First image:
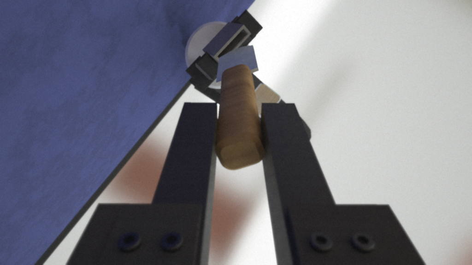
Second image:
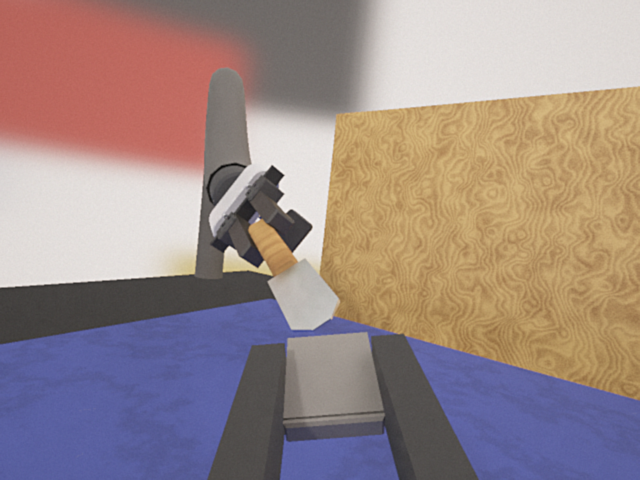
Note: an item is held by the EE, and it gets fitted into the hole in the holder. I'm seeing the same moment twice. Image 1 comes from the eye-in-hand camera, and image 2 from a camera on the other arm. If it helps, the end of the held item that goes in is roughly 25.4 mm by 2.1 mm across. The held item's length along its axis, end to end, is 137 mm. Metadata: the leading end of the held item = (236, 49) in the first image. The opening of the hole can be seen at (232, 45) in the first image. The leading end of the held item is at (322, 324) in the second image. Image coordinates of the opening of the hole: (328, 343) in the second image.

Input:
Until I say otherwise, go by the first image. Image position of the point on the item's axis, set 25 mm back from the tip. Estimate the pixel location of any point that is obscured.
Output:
(236, 59)
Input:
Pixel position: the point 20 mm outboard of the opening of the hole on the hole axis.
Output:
(241, 48)
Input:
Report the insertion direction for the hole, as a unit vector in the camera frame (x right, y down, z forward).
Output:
[-0.32, -0.36, 0.87]
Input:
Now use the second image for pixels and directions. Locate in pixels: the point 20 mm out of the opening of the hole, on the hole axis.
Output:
(325, 311)
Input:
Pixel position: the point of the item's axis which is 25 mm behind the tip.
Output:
(304, 297)
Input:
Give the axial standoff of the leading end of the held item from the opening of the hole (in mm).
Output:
10.2
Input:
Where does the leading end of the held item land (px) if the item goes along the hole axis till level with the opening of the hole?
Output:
(323, 341)
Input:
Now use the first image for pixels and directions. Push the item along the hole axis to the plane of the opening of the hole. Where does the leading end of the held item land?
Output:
(231, 47)
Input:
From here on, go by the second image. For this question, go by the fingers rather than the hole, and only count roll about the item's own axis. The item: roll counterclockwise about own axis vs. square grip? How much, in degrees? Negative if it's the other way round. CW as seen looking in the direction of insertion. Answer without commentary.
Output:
22
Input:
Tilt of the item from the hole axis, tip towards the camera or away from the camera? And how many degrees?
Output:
7° towards
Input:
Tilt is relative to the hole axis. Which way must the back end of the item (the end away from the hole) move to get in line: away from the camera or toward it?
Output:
Toward it
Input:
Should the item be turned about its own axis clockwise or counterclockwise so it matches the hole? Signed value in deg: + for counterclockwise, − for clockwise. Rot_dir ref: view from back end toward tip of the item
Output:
21
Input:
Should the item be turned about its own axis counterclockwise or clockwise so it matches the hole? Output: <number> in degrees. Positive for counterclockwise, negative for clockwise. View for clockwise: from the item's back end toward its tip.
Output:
21
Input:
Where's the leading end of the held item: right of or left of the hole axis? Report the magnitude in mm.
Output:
1.9 mm left
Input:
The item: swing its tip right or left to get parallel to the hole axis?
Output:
Left
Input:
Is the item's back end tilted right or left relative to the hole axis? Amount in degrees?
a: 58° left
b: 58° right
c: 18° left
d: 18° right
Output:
c
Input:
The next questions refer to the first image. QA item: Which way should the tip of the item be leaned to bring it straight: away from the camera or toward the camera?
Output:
The tip should be leaned 15° toward the camera.
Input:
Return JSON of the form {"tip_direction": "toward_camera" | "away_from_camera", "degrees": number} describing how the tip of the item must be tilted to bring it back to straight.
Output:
{"tip_direction": "toward_camera", "degrees": 15}
